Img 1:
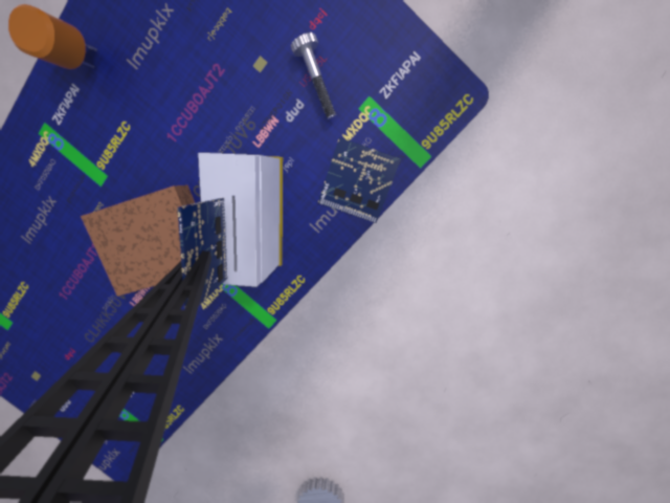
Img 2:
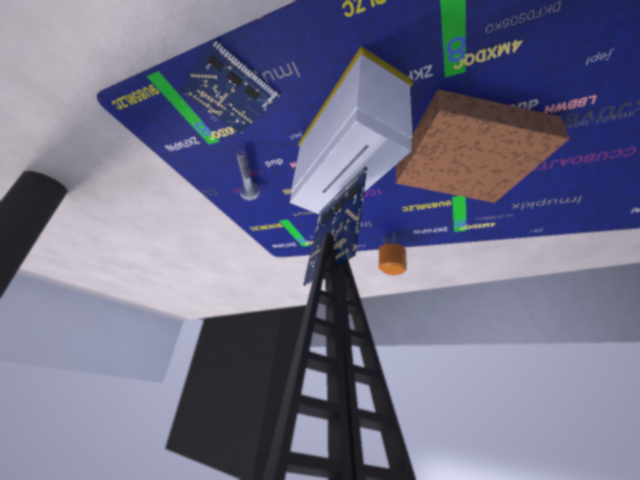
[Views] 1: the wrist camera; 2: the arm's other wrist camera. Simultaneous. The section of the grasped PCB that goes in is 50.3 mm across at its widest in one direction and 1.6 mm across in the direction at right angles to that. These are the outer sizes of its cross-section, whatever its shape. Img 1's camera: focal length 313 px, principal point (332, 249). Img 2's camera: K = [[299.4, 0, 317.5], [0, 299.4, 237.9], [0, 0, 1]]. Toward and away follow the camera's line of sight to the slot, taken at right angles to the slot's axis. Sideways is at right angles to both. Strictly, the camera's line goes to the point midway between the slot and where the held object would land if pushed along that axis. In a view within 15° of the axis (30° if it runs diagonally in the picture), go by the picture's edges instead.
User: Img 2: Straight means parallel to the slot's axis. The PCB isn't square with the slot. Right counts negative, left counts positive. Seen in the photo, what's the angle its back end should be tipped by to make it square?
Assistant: -4°

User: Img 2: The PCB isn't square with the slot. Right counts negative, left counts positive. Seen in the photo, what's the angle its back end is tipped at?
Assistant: 4°

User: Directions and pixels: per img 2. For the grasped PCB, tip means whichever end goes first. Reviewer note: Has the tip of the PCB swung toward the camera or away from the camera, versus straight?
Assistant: The tip has swung 2° away from the camera.
